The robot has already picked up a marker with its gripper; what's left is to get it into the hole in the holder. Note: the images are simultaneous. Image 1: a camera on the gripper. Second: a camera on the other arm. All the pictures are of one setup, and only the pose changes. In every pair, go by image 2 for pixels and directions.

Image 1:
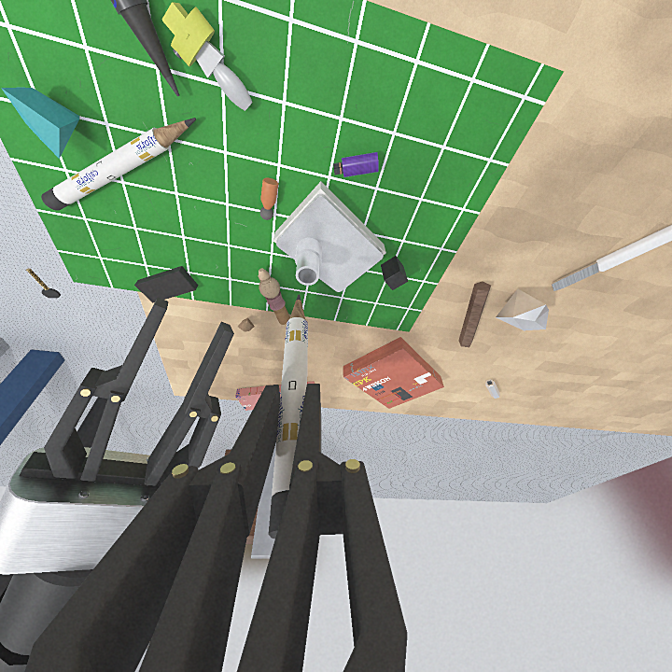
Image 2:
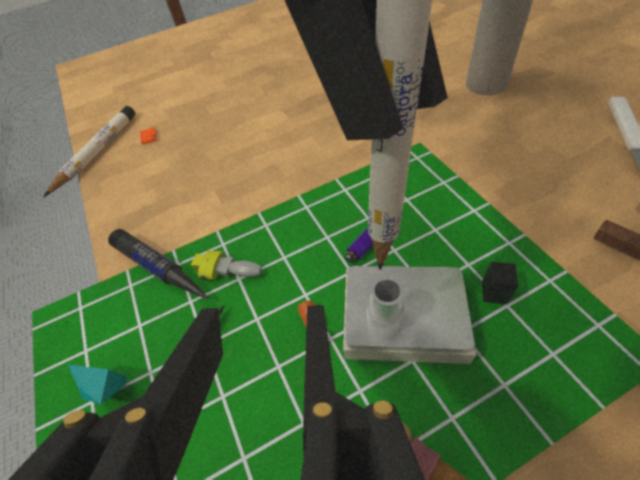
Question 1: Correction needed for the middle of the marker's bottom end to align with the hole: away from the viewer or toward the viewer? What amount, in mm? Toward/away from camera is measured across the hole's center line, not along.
2.4 mm away

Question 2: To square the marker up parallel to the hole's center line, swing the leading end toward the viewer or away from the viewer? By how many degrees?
1.6 deg away

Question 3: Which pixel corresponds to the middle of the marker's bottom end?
(380, 268)

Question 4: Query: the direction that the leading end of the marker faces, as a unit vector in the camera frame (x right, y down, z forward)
[0.07, 0.62, 0.78]

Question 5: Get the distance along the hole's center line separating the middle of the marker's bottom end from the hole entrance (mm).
26.4

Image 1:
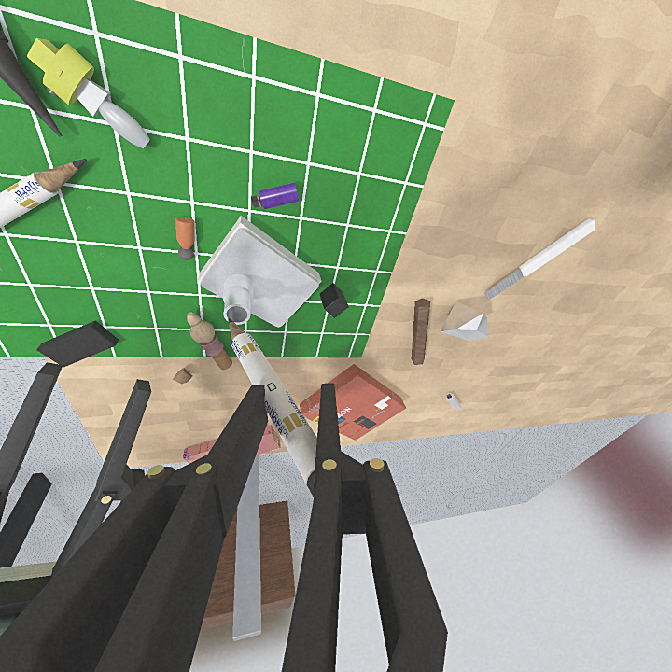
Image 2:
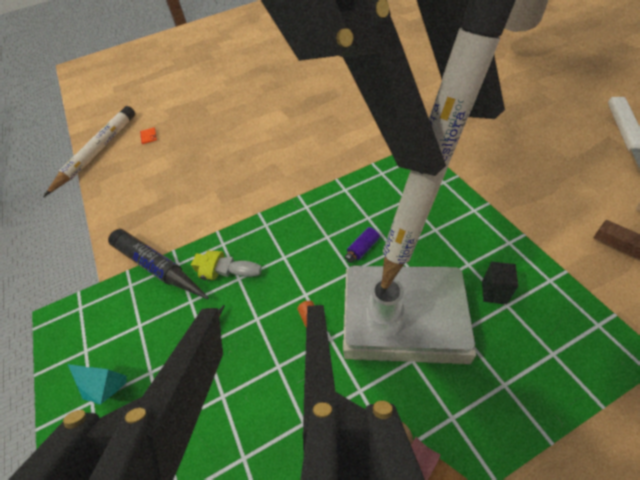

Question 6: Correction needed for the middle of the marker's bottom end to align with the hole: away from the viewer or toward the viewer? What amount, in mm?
5.1 mm away

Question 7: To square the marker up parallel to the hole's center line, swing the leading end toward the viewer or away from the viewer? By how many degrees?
16.9 deg away

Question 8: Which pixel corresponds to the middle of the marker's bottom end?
(381, 295)

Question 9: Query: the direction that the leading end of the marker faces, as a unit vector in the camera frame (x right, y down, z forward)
[-0.16, 0.77, 0.61]

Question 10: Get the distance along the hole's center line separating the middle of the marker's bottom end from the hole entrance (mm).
2.9

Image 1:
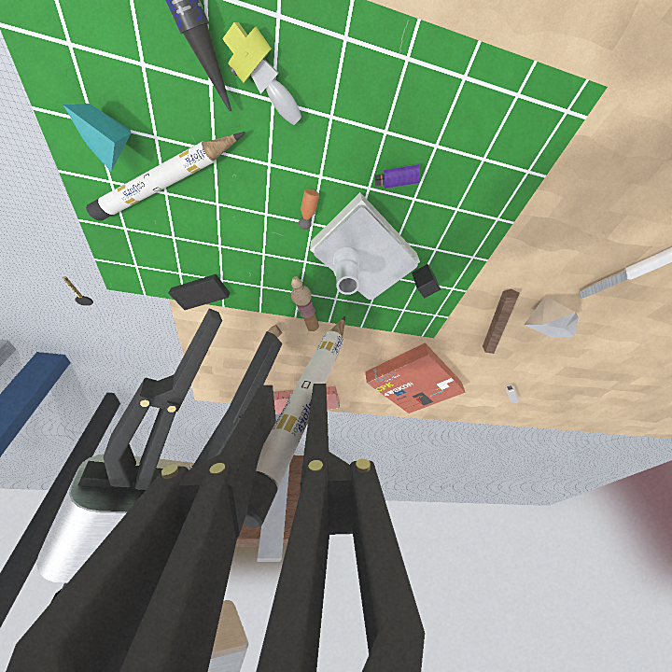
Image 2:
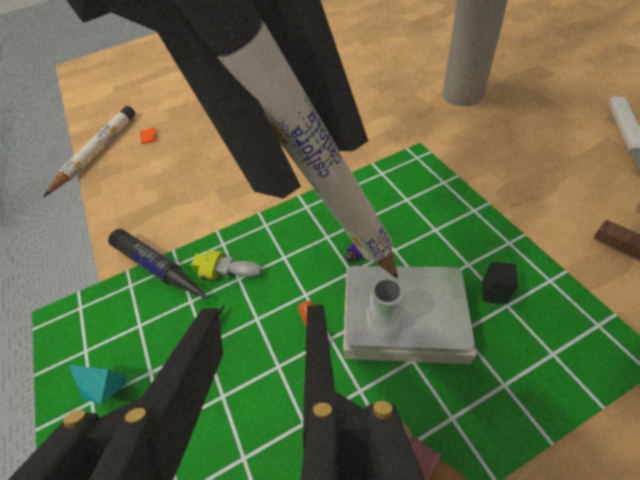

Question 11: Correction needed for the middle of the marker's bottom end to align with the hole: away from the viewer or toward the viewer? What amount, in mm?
7.7 mm away

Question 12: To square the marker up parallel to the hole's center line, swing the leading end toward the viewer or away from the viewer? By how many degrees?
7.0 deg toward

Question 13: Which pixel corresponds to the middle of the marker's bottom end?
(396, 277)

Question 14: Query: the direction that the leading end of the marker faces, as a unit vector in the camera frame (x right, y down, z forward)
[0.44, 0.51, 0.74]

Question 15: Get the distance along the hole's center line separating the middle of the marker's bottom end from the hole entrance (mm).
28.3
